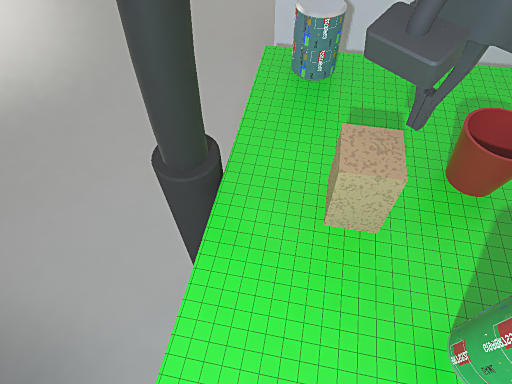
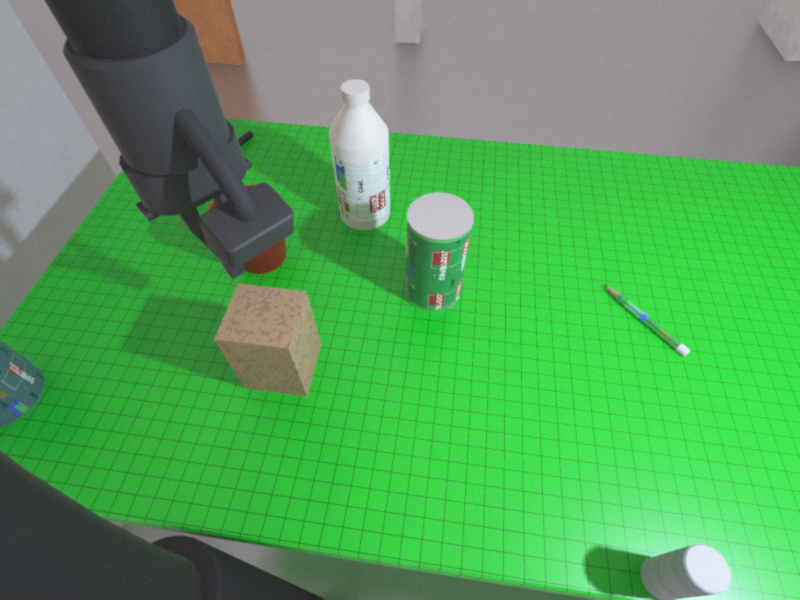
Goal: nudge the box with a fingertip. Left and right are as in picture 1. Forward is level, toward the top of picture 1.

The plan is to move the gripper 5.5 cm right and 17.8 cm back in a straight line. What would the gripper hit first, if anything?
The can
